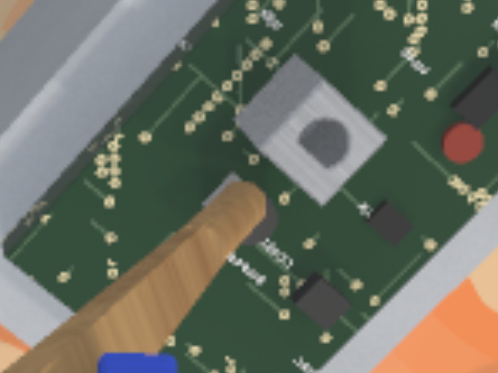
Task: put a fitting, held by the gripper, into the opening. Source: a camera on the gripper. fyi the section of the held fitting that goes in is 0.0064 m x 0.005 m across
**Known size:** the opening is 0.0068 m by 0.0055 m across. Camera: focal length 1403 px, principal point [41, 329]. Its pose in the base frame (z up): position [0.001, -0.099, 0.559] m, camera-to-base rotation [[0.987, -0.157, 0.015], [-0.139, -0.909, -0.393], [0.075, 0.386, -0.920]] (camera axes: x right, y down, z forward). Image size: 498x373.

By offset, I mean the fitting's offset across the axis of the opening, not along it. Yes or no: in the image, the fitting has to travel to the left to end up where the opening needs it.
No
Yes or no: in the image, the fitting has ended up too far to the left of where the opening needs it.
Yes
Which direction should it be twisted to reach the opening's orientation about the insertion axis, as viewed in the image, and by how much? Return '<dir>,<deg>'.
counterclockwise,26
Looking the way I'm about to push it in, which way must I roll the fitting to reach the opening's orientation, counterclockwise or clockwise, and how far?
Counterclockwise, 26°.
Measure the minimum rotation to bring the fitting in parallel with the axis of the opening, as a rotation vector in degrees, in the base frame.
[2, 29, 0]
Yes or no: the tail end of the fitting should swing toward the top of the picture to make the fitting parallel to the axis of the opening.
Yes
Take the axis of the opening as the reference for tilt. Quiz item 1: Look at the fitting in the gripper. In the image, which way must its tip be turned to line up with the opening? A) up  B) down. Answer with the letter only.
B
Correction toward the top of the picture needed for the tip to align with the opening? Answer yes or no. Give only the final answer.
Yes
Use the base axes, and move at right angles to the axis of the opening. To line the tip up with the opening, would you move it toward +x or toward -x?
+x
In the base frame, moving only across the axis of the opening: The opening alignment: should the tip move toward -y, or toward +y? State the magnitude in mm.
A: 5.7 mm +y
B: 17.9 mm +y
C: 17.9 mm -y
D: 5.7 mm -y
A
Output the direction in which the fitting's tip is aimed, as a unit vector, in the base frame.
[0.48, -0.03, -0.88]
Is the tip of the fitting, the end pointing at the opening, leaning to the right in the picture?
Yes
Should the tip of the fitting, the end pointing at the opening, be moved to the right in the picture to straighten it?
No
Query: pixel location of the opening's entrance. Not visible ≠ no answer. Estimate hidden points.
[323, 144]
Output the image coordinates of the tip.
[243, 203]
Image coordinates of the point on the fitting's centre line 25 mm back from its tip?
[180, 269]
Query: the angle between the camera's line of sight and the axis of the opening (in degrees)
22
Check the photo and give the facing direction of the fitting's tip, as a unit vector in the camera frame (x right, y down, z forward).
[0.41, -0.38, 0.83]
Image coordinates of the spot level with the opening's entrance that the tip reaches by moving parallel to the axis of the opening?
[240, 199]
